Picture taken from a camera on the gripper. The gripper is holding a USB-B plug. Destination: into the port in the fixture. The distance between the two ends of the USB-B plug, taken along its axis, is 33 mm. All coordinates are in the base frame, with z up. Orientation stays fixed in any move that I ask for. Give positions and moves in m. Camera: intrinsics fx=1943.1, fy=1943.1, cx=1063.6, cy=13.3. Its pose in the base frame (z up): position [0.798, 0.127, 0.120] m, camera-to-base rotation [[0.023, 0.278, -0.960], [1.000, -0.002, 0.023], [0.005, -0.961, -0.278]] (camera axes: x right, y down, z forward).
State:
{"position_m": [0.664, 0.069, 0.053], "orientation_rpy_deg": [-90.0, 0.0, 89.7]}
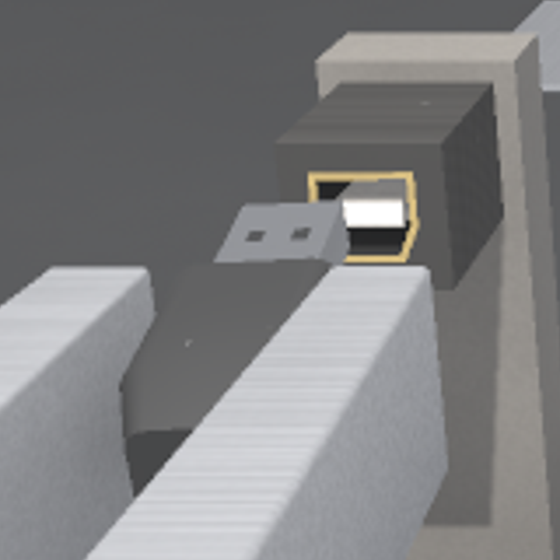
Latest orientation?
[-90.0, 0.0, 89.7]

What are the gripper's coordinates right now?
[0.664, 0.069, 0.053]

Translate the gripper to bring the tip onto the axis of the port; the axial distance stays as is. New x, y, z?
[0.664, 0.069, 0.049]
